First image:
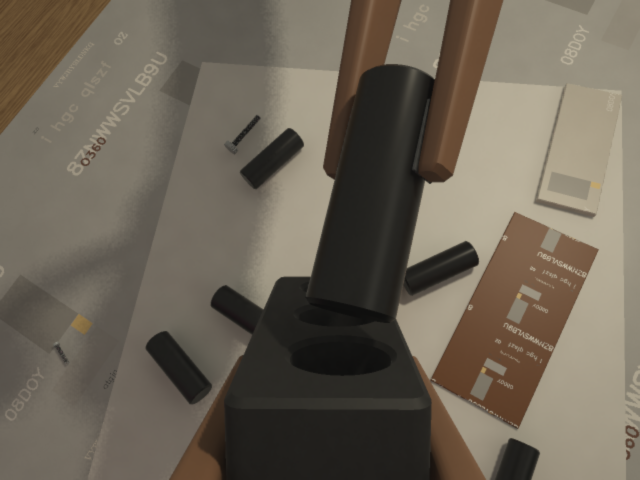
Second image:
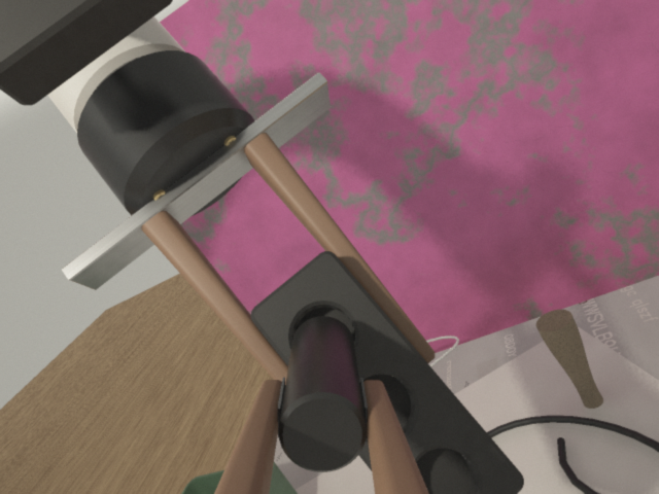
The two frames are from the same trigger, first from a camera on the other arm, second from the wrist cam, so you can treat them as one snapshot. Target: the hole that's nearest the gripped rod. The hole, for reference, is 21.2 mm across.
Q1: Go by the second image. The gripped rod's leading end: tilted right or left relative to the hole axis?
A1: Left

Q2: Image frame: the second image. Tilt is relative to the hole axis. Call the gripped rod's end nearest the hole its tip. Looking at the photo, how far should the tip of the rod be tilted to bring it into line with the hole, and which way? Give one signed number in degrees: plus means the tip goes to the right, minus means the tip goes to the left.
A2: 2°

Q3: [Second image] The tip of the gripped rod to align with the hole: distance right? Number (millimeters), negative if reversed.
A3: -0.1

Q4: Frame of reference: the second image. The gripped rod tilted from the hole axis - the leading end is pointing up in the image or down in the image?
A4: Up

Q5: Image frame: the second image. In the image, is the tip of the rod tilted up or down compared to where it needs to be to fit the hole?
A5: up

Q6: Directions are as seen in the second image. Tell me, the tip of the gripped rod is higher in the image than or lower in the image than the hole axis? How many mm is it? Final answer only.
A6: Lower, 3.1 mm

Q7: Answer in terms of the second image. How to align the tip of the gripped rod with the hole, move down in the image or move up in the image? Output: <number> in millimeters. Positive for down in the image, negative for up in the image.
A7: -3.1

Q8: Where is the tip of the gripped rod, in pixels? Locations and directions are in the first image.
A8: [349, 313]

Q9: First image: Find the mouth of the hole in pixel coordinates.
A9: [340, 353]

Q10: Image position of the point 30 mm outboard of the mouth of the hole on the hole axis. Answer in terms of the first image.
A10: [341, 210]

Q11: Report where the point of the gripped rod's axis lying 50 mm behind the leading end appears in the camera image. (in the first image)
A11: [398, 99]

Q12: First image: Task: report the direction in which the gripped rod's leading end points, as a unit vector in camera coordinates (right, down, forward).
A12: [-0.24, 0.95, -0.18]

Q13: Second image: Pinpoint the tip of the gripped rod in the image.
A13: [323, 344]

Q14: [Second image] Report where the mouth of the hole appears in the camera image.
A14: [323, 335]

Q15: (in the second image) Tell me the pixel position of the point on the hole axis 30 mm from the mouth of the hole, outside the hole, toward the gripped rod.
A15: [320, 330]

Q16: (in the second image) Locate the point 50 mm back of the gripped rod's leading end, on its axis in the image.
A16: [322, 427]

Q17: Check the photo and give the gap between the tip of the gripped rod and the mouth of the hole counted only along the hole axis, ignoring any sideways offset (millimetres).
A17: 7.9 mm

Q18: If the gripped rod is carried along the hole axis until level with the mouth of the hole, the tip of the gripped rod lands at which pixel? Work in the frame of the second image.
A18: [323, 345]

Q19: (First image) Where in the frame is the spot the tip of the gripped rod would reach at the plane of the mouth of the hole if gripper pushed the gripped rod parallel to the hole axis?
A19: [348, 349]
